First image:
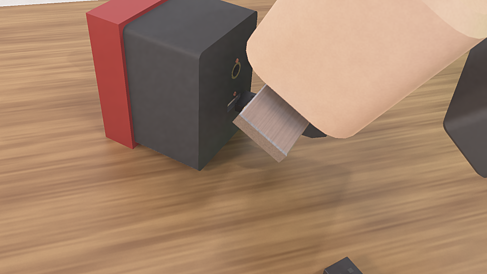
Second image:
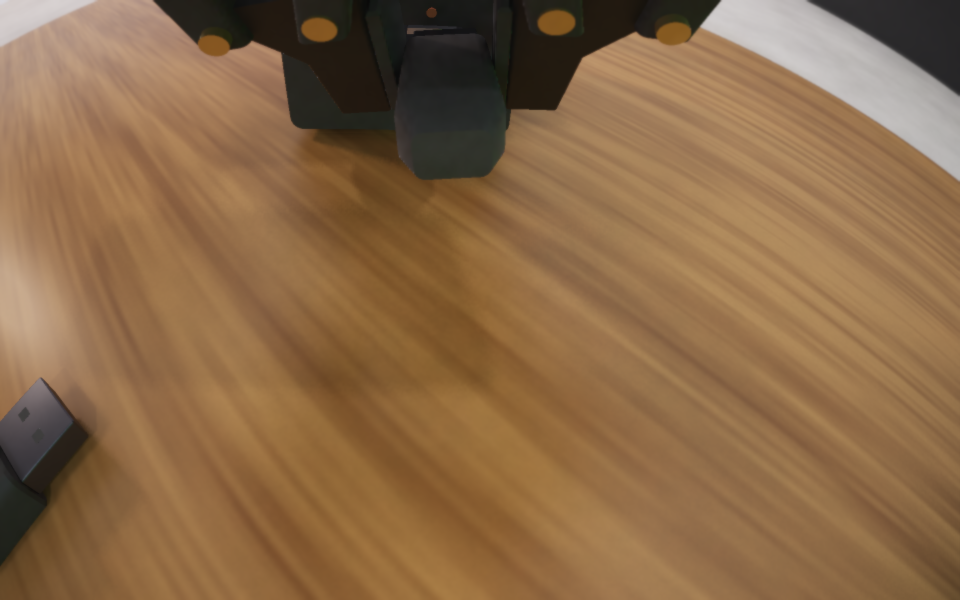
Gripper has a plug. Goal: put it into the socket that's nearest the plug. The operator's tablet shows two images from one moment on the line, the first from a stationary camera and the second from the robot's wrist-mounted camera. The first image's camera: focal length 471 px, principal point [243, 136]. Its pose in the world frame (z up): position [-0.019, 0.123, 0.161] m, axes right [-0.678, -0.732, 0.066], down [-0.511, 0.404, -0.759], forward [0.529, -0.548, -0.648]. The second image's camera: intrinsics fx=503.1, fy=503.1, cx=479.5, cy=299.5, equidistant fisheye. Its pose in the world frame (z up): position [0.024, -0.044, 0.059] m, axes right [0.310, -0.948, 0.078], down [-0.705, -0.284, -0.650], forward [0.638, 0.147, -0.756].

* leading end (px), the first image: [239, 100]
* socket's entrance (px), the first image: [233, 102]
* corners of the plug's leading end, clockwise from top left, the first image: [244, 89], [244, 97], [234, 111], [234, 103]
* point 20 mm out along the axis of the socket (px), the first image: [270, 116]
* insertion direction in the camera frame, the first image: [-0.87, -0.36, 0.33]
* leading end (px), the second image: [445, 39]
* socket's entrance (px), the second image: [430, 36]
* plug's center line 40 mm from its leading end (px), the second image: [451, 133]
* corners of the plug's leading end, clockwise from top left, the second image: [413, 30], [475, 27], [475, 48], [414, 51]
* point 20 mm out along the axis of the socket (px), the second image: [420, 76]
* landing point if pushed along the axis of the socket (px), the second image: [445, 36]
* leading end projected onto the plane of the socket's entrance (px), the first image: [236, 99]

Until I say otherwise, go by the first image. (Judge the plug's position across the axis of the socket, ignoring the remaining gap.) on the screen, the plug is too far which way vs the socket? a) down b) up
b

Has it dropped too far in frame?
No

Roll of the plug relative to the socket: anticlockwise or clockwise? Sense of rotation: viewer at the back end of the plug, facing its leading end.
anticlockwise

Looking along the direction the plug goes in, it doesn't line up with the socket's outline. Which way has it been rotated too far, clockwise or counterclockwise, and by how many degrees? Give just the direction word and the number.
counterclockwise 4

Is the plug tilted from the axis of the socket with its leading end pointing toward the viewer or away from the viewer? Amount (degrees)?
toward, 2°

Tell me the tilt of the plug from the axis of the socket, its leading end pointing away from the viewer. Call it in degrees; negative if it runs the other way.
-2

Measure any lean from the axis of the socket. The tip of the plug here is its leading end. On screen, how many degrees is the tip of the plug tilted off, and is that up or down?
4°, down

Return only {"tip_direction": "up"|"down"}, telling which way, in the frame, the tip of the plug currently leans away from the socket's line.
{"tip_direction": "down"}

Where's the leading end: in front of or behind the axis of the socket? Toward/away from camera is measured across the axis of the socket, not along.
behind
